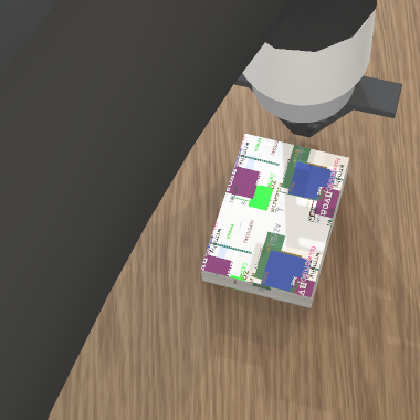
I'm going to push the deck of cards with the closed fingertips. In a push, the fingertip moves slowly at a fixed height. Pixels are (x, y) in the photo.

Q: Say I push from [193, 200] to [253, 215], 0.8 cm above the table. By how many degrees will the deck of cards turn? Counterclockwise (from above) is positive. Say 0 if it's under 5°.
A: 0
